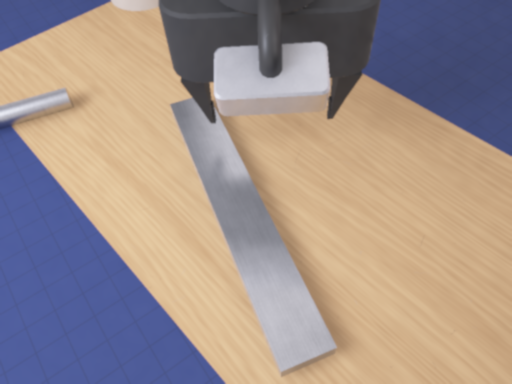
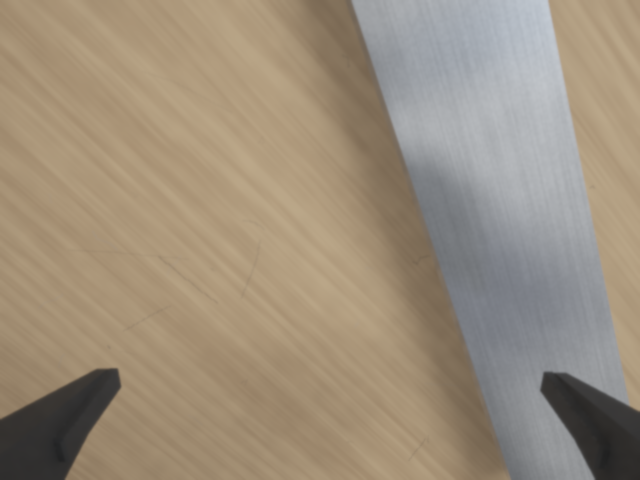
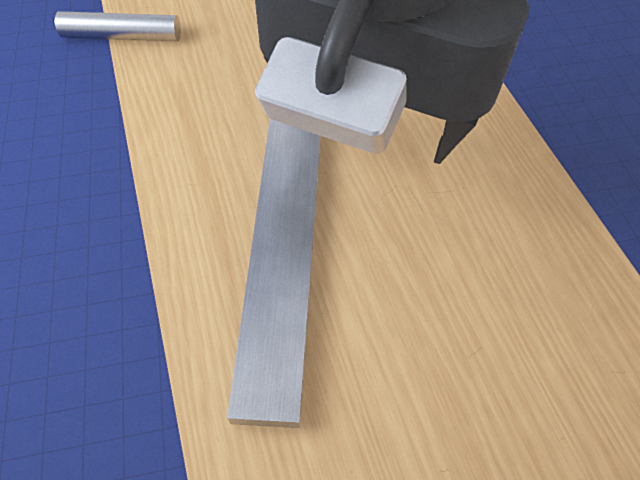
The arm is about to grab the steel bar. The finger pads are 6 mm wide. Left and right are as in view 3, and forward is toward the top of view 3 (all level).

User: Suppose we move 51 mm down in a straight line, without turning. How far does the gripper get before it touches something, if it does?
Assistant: About 25 mm
